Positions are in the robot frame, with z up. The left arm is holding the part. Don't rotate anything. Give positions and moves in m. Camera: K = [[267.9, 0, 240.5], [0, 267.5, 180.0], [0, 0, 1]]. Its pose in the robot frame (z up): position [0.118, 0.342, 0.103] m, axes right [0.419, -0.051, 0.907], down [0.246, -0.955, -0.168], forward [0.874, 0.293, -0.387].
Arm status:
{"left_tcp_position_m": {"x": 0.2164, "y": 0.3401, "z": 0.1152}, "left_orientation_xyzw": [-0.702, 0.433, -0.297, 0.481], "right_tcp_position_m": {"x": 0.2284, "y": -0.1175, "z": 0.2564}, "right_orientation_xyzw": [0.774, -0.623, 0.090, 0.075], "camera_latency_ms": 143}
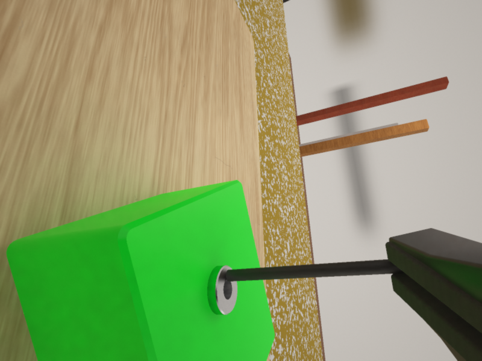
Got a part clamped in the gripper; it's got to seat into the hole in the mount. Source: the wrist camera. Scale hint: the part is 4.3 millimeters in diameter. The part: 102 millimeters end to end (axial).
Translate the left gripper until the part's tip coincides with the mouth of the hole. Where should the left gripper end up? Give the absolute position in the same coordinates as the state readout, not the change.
{"x": 0.2159, "y": 0.3353, "z": 0.1150}

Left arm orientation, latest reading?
[-0.702, 0.433, -0.297, 0.481]
